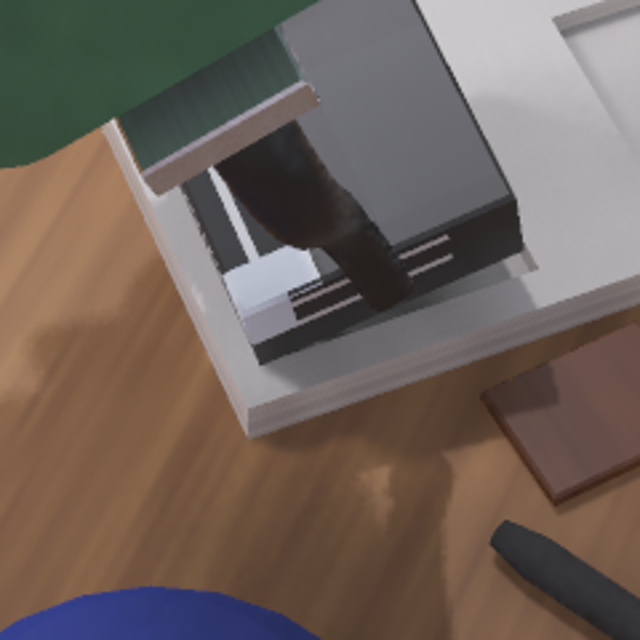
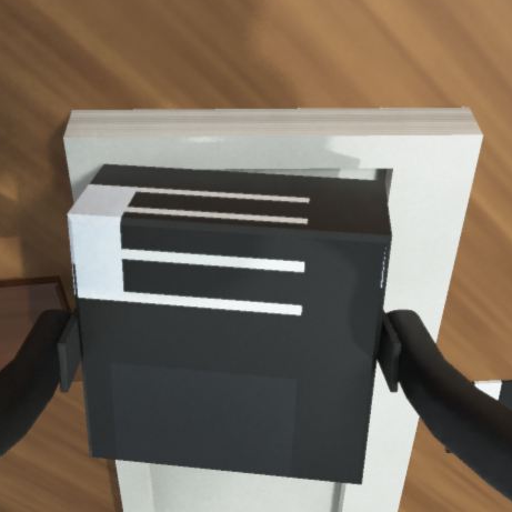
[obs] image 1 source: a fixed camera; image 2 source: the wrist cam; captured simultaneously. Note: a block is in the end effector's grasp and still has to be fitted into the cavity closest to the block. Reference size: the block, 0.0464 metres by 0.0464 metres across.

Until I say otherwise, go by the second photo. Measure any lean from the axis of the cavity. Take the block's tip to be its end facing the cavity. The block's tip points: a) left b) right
b
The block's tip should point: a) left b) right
a
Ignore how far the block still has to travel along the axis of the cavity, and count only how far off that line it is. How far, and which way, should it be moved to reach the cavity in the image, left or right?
2.0 mm right
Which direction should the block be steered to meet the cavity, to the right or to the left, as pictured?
It should be steered to the right.
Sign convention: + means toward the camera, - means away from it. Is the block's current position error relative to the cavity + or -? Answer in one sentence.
The error is +.
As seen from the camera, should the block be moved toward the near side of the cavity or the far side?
far
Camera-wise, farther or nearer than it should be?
Nearer
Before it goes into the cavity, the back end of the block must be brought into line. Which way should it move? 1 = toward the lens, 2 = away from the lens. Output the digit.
2
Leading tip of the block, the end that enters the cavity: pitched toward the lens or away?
Away
